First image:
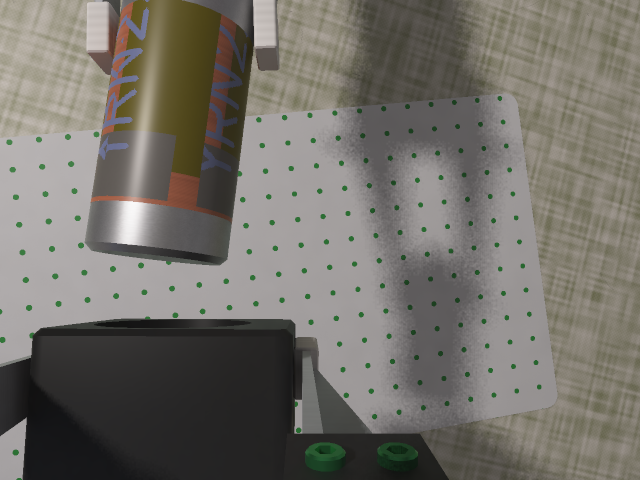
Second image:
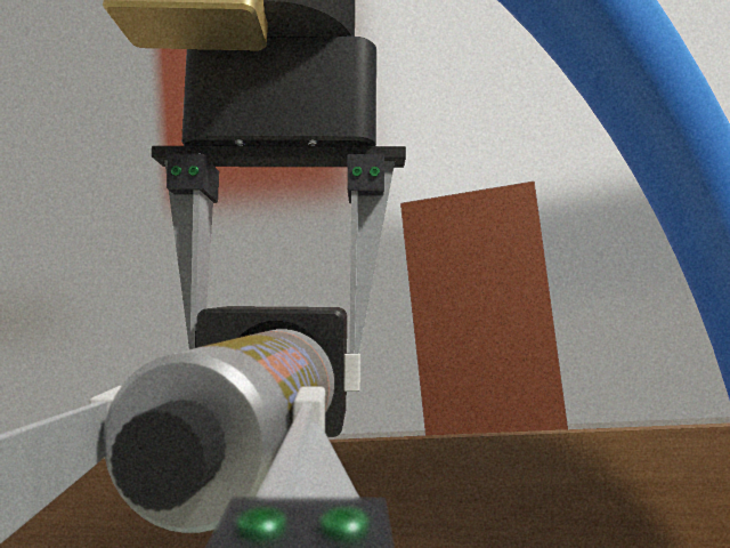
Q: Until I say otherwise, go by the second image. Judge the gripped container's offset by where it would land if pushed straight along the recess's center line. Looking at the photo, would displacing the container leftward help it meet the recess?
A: Yes
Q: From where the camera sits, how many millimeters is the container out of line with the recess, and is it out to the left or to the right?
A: 6.4 mm, to the right
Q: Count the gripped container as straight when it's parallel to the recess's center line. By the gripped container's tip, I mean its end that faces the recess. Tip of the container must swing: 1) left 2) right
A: 1
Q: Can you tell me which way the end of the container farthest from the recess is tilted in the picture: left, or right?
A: Left
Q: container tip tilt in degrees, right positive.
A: 6
